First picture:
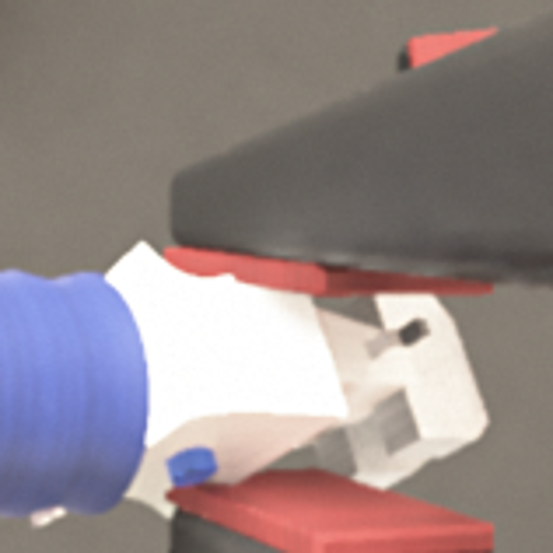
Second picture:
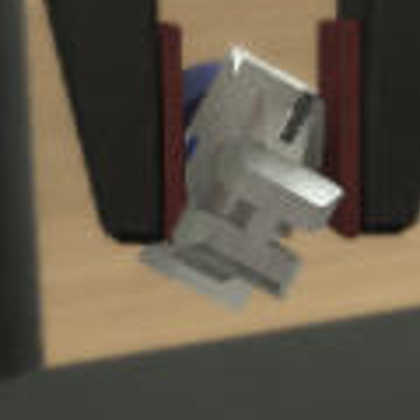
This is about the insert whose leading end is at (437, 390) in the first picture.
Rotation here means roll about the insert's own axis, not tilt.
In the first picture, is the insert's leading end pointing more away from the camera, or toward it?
away

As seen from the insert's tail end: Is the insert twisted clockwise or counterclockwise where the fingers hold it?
counterclockwise

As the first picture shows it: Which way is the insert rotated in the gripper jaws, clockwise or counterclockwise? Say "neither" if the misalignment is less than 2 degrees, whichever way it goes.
counterclockwise

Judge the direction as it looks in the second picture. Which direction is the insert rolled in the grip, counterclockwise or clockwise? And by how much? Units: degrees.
29.3 degrees clockwise

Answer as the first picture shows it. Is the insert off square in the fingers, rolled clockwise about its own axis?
no
